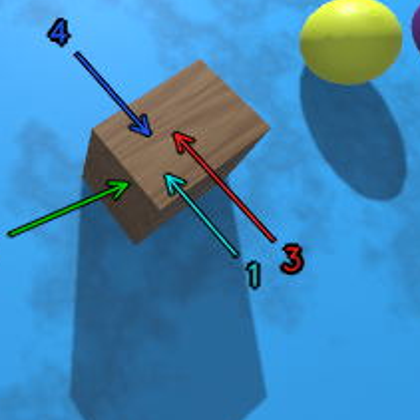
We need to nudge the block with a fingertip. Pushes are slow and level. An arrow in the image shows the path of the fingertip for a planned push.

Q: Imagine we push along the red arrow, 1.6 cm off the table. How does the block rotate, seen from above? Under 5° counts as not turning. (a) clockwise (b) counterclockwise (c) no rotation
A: b
